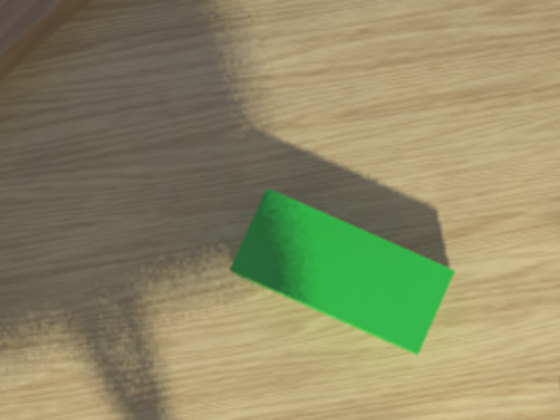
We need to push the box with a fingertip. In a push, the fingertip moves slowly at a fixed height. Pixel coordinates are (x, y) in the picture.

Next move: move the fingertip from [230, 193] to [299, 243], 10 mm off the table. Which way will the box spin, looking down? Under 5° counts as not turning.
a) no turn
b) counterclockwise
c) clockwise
a
